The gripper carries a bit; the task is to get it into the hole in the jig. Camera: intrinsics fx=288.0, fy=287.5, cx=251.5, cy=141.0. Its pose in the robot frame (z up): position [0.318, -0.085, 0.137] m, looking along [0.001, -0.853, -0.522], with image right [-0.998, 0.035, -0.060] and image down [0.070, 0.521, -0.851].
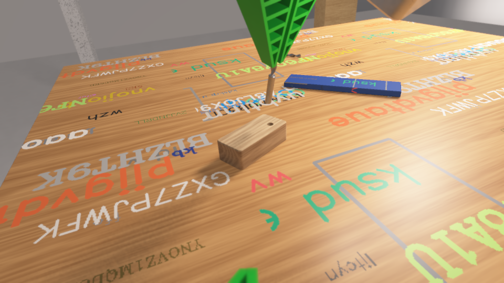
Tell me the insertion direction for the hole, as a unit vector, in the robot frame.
[0.00, 0.00, -1.00]
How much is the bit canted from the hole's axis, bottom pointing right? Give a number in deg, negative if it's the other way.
-8
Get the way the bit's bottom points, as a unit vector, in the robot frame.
[0.12, -0.29, -0.95]
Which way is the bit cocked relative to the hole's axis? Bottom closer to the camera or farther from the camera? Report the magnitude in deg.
Farther, 16 deg
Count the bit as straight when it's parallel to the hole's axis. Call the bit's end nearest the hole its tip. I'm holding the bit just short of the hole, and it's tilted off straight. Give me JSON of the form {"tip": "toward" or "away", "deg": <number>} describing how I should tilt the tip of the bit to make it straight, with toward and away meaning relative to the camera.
{"tip": "toward", "deg": 16}
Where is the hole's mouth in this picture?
(270, 124)
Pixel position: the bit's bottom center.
(268, 102)
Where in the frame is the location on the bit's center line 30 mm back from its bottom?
(272, 72)
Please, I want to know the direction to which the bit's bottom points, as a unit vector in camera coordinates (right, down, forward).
[-0.07, 0.67, 0.74]
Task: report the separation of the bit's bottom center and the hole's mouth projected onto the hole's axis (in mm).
19.2 mm
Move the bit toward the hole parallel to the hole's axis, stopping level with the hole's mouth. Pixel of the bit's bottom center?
(268, 122)
